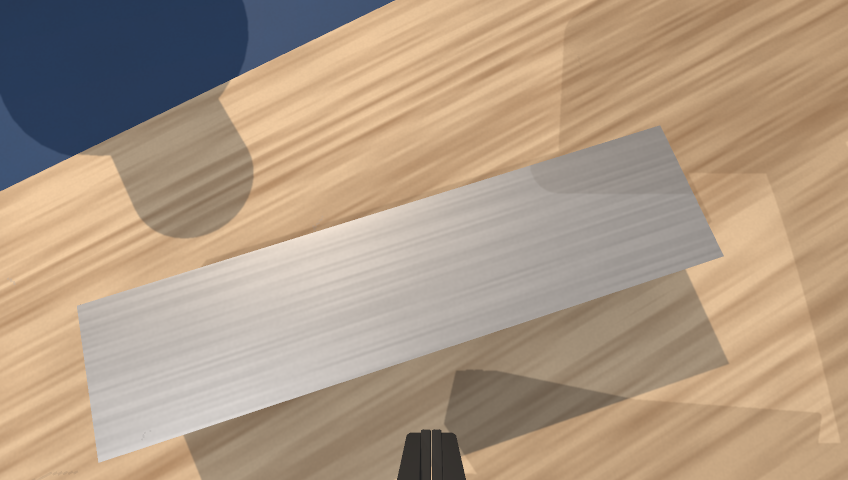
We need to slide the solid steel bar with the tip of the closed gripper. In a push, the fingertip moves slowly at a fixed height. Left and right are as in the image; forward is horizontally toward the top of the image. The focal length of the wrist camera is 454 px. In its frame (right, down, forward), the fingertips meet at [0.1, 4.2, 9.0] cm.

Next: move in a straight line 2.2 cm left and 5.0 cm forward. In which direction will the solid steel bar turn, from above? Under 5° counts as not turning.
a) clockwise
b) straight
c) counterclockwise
a
